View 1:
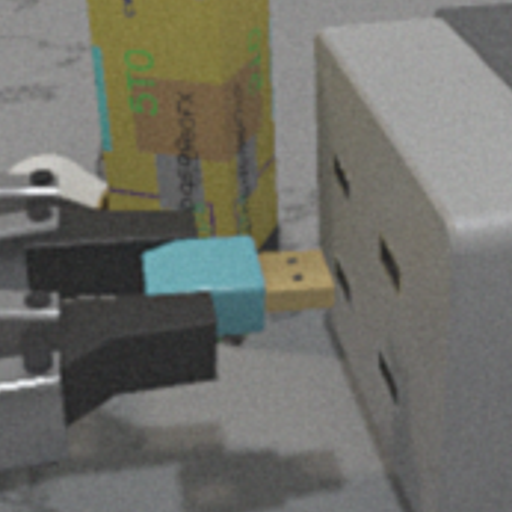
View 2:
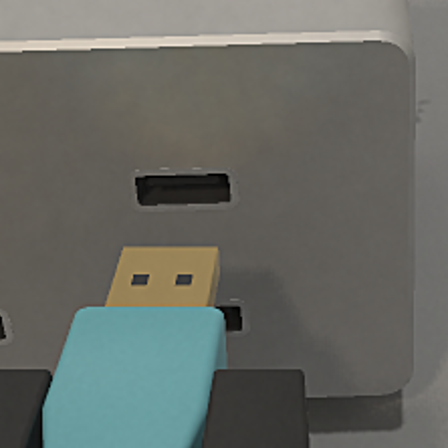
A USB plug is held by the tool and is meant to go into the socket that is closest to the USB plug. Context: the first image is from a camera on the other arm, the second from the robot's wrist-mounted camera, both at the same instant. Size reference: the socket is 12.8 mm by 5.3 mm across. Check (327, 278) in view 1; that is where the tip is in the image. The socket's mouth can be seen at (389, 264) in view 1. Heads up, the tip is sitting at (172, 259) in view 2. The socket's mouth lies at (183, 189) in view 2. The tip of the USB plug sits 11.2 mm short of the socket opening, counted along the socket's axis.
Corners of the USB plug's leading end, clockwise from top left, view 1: (320, 249), (335, 285), (333, 308), (319, 270)
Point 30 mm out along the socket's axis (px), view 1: (218, 288)
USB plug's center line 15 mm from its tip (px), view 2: (147, 358)
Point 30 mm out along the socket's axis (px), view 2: (144, 389)
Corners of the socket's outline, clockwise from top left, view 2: (134, 176), (228, 173), (231, 202), (138, 205)
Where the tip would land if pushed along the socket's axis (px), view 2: (184, 195)
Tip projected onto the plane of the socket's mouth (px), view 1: (389, 269)
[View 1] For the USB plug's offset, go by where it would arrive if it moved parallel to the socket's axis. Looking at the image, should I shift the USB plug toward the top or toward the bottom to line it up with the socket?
Shift it toward the top of the image.
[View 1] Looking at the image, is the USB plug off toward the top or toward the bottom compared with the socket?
It's off toward the bottom of the image.
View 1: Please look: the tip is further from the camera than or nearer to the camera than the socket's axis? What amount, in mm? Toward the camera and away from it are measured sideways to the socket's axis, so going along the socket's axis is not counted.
1 mm further
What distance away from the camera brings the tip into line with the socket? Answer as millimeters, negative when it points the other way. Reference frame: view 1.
-1
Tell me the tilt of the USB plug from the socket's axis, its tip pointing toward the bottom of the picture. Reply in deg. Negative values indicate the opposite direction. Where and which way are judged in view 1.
4
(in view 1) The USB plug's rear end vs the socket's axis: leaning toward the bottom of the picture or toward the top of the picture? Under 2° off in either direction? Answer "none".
Up
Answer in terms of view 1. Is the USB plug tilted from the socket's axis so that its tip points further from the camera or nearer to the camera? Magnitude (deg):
1° further
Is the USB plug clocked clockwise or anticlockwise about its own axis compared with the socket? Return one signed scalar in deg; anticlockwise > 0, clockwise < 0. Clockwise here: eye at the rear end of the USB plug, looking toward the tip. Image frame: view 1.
-1
